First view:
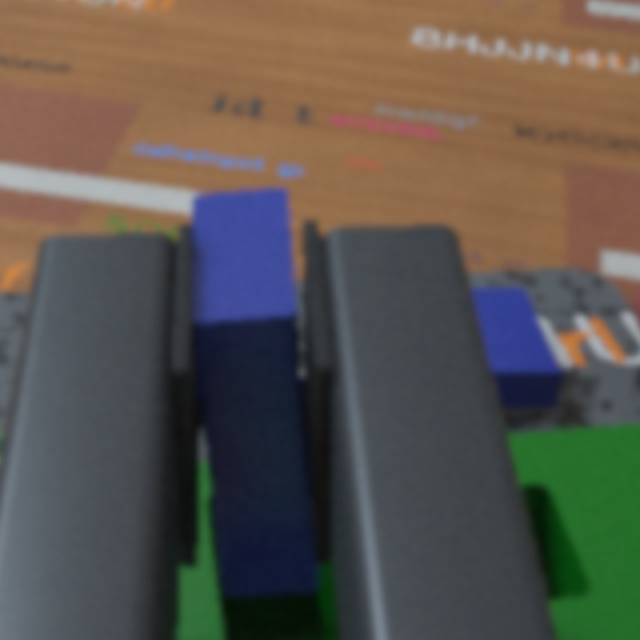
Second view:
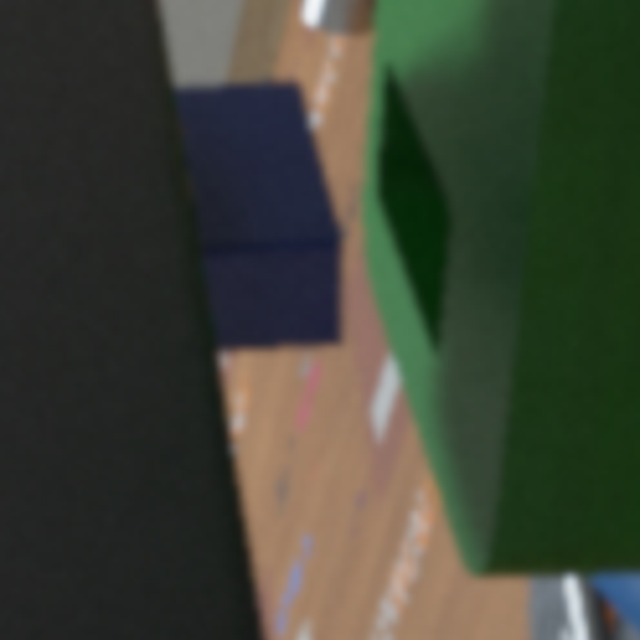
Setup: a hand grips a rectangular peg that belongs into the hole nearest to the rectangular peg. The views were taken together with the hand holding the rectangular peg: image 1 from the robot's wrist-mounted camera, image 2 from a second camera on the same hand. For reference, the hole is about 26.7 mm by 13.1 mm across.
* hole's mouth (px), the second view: (410, 200)
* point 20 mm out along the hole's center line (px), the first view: (270, 421)
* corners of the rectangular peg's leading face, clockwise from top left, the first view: (222, 450), (308, 444), (319, 590), (223, 597)

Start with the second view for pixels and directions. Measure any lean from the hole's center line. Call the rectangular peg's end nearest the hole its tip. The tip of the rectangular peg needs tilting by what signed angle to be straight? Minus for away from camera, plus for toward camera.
-2°
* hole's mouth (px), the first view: (273, 564)
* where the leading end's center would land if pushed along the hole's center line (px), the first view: (269, 565)

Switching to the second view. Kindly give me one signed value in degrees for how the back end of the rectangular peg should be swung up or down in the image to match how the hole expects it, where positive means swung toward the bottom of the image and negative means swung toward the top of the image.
-3°

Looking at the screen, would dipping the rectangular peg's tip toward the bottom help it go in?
Yes
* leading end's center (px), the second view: (319, 206)
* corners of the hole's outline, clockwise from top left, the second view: (385, 52), (453, 209), (437, 367), (374, 192)
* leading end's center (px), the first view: (268, 516)
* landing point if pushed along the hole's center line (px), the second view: (409, 205)
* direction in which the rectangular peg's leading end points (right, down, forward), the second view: [1.00, -0.06, -0.02]

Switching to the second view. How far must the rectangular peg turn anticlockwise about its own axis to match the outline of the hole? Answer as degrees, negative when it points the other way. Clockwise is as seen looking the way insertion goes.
6
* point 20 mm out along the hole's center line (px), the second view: (153, 202)
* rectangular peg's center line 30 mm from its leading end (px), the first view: (245, 286)
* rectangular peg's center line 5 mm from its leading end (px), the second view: (255, 210)
